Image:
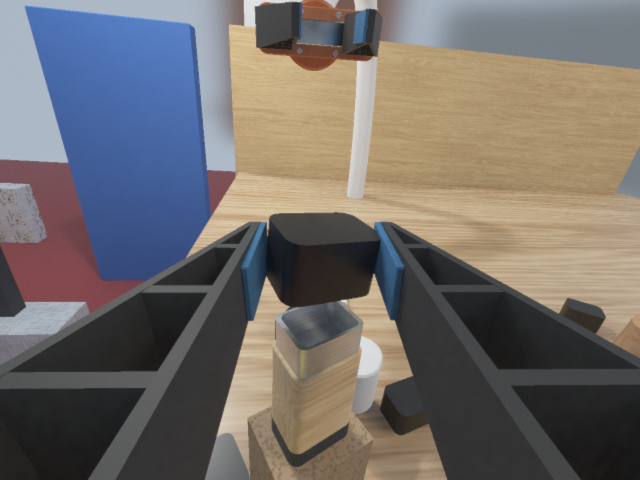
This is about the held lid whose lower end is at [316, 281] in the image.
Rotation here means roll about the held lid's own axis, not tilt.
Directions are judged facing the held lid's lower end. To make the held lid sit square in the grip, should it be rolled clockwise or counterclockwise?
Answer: Counterclockwise
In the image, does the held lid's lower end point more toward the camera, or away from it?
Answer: Away
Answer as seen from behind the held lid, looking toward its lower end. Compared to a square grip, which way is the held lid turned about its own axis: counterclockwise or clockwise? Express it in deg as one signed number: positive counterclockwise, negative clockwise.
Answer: +24.4
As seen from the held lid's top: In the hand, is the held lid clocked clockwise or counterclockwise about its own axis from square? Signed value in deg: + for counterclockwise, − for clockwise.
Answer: +24.4
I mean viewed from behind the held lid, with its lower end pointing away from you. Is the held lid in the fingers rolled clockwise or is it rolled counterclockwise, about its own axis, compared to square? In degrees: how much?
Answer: Counterclockwise, 24.4°
